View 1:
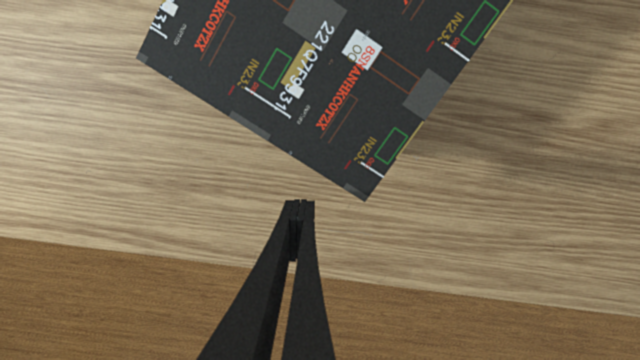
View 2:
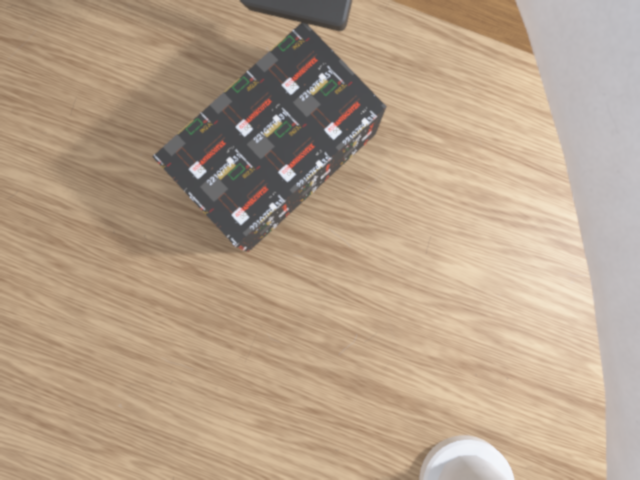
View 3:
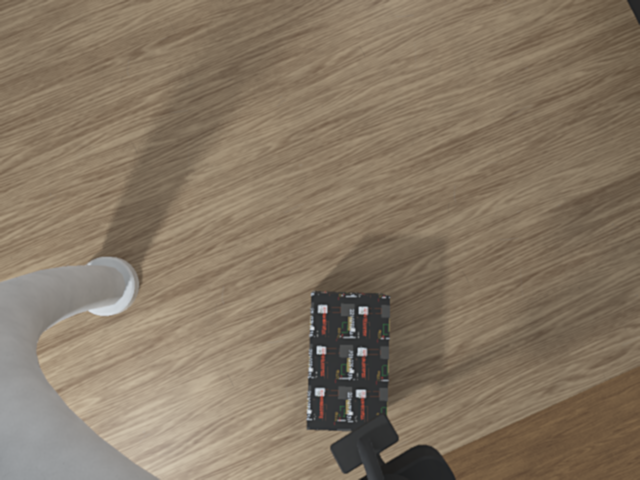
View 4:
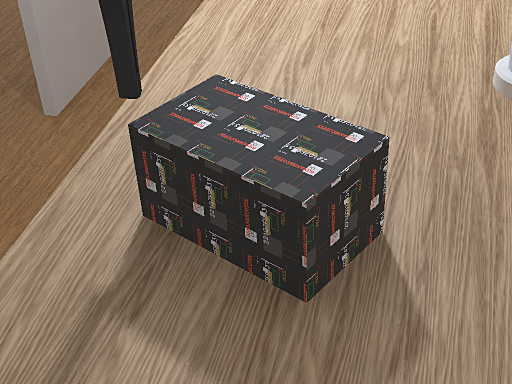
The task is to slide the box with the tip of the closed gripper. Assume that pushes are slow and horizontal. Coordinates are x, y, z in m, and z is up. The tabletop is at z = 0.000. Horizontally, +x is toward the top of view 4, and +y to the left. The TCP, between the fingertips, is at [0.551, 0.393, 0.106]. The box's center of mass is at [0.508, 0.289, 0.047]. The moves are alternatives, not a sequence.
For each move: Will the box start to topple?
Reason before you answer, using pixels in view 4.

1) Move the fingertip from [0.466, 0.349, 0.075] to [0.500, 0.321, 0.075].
Center of mass: [257, 178]
Path: [179, 183] to [217, 157]
The push is 0.075 m up, and the edge of the base is 0.056 m past the center of mass.
Tipping takes table friction over about 0.7, and most tables have less.
Answer: No

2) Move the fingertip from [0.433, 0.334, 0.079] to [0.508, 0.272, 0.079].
Center of mass: [257, 178]
Path: [194, 204] to [276, 146]
The push is 0.079 m up, and the edge of the base is 0.055 m past the center of mass.
Tipping takes table friction over about 0.7, and most tables have less.
Answer: No
